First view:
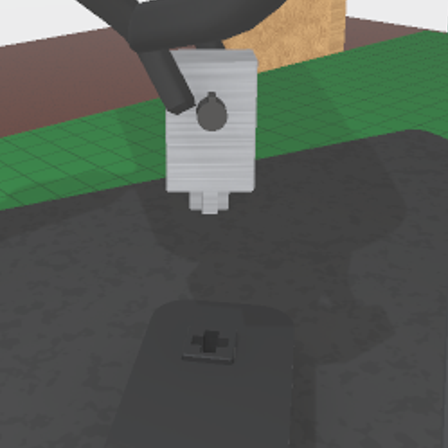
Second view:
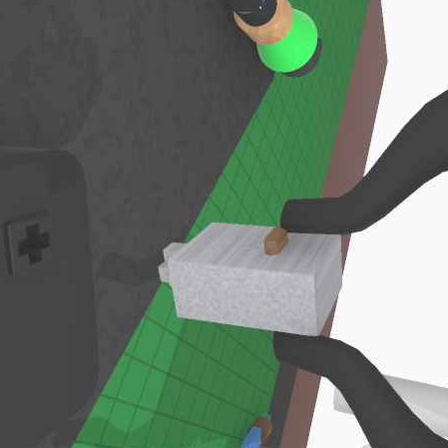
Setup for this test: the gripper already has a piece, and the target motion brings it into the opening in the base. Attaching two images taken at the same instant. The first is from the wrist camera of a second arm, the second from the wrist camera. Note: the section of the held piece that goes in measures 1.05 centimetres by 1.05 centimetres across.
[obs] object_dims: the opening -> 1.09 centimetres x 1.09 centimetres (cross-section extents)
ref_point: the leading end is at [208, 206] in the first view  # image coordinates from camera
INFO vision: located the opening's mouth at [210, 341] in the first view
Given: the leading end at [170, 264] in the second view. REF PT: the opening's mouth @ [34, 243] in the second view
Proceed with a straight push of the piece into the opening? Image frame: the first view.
No. Twist the piece 10° clockwise, as seen from its tail end. Then guide it straight in.
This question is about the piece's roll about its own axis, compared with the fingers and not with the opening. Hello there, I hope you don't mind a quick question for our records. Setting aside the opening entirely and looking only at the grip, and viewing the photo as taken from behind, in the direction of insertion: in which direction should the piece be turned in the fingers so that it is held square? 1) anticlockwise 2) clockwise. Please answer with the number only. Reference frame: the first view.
2
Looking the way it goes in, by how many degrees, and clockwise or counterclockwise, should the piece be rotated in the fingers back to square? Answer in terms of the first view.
It should be rotated 26° clockwise back to square.
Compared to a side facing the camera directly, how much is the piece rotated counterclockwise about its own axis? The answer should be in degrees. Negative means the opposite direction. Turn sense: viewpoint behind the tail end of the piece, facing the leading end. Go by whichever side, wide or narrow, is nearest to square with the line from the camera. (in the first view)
3
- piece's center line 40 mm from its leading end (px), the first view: [210, 62]
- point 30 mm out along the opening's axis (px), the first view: [209, 251]
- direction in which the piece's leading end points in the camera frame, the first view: [0.02, 0.94, 0.33]
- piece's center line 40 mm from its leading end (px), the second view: [322, 280]
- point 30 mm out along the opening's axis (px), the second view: [124, 257]
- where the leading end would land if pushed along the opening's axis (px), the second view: [33, 244]
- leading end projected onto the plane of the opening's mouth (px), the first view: [209, 341]
